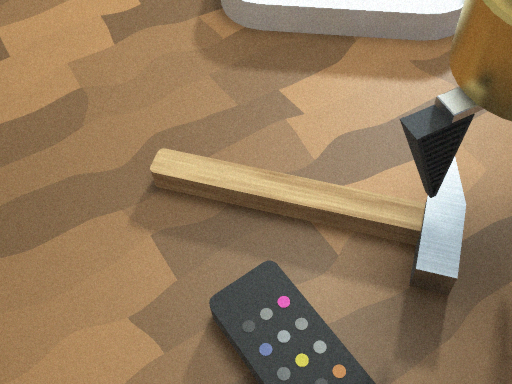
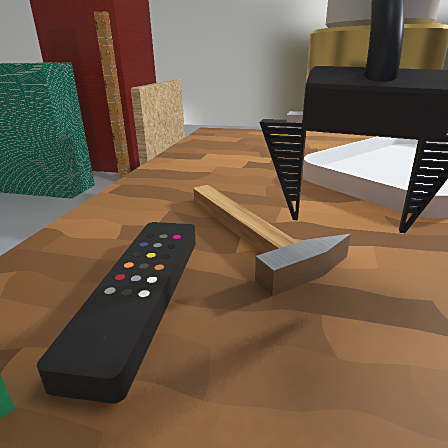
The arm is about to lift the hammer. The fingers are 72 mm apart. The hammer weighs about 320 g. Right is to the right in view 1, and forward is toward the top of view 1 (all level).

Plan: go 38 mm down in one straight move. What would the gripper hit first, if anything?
The hammer
